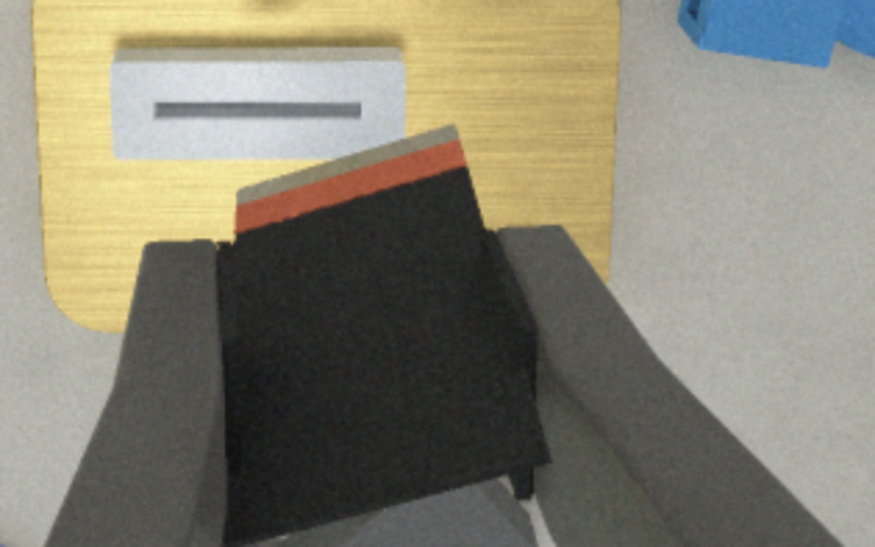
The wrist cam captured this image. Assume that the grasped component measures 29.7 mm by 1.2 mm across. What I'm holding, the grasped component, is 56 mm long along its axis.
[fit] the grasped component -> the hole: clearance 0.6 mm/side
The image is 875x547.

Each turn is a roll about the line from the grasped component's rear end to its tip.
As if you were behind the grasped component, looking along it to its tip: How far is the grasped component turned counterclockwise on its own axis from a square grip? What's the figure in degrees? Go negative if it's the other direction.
19
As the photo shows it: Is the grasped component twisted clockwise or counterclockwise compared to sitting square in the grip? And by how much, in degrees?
counterclockwise, 19°
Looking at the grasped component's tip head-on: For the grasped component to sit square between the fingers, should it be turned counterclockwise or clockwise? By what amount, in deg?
counterclockwise, 19°
